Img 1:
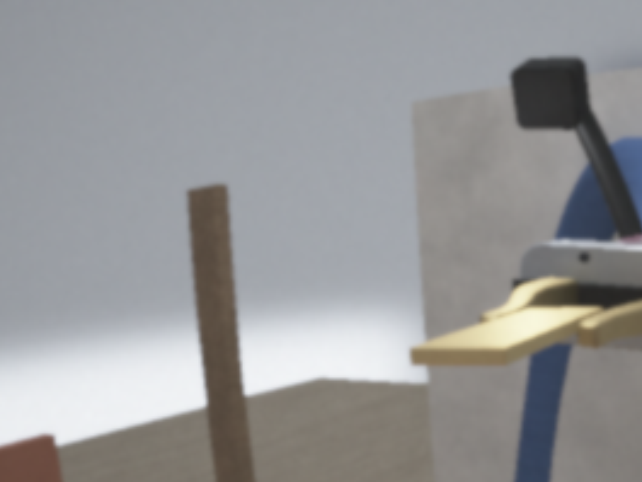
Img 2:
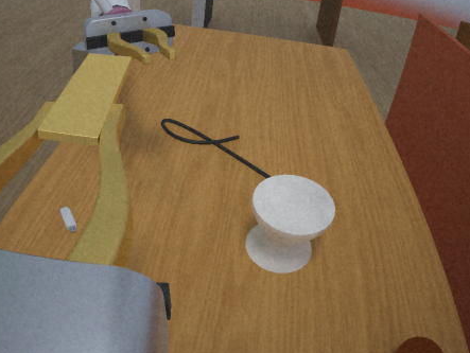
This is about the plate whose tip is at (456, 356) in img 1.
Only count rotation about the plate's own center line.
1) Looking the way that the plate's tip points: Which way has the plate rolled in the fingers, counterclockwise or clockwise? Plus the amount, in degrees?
5° clockwise
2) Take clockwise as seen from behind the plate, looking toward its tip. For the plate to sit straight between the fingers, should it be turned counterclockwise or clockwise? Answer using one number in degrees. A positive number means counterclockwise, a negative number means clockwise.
5
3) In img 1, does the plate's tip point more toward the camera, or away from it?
toward
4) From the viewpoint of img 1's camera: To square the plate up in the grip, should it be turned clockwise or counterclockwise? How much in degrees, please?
5° clockwise
